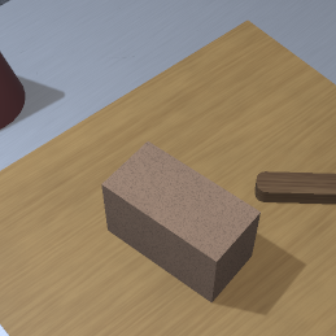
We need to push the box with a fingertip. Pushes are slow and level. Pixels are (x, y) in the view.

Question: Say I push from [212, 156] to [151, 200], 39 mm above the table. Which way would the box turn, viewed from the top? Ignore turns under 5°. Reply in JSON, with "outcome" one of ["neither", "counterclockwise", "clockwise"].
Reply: {"outcome": "counterclockwise"}
